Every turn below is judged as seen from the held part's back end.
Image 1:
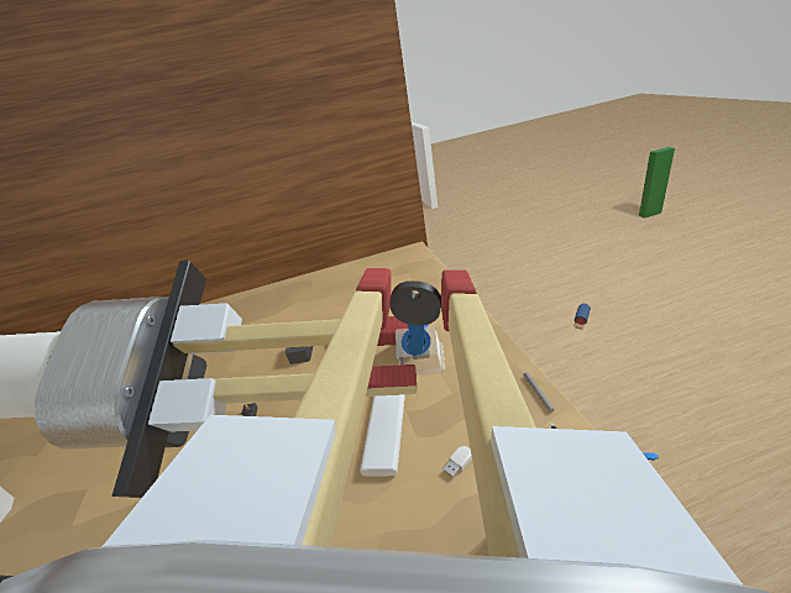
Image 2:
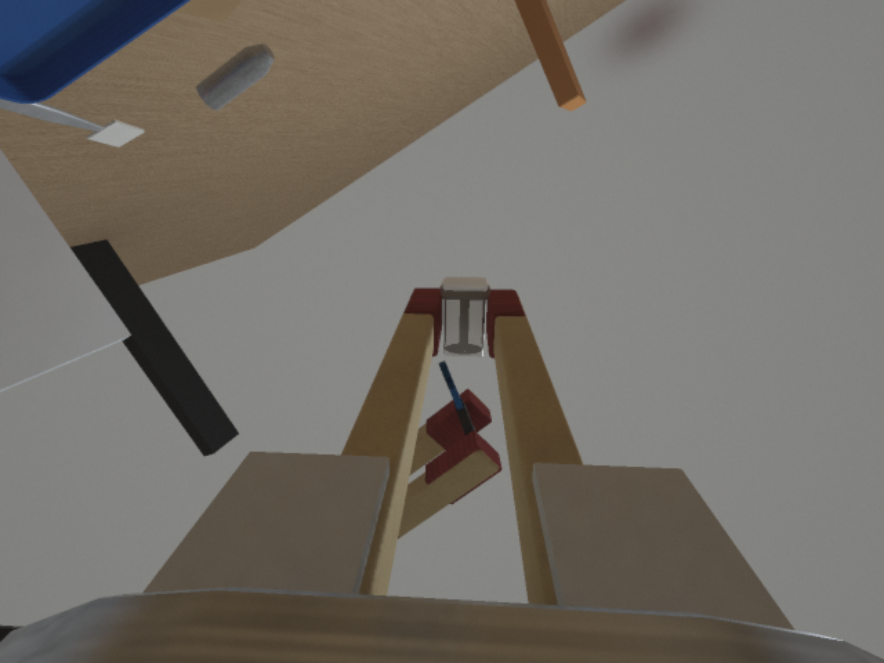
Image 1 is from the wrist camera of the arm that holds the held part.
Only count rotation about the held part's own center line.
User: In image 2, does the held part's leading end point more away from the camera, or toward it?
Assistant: Toward
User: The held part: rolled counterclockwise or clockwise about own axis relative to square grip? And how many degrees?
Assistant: Clockwise, 6 deg
